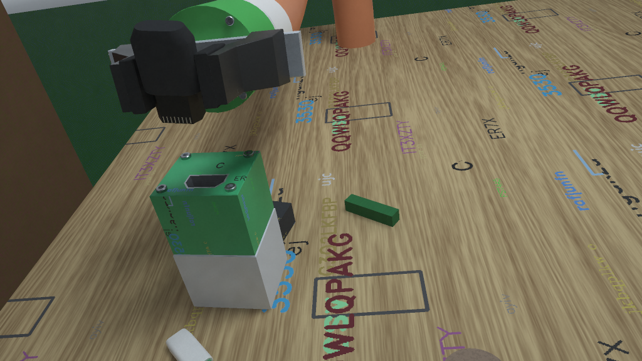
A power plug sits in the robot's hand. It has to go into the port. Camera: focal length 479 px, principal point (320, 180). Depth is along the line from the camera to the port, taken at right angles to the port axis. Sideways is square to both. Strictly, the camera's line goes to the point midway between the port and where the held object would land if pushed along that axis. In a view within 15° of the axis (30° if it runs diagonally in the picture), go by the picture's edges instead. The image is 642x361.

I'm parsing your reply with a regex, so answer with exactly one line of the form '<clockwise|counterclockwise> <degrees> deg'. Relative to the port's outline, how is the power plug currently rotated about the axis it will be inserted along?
counterclockwise 4 deg
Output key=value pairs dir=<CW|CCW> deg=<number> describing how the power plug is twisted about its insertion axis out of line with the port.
dir=CCW deg=4
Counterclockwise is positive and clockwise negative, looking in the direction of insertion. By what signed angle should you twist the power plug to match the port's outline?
-4°
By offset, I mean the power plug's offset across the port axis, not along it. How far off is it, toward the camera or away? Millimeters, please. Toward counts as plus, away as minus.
+7.5 mm
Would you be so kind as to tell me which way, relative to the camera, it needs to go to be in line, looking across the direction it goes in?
Away from the camera
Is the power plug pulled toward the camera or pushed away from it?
pulled
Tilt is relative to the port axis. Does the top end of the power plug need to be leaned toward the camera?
No
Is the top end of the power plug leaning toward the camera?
Yes
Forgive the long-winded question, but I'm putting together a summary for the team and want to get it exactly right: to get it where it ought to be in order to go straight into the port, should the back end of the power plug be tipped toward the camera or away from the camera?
Away
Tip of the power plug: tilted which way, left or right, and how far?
4° to the left
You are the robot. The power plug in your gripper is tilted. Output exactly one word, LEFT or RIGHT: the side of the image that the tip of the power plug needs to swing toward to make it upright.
RIGHT
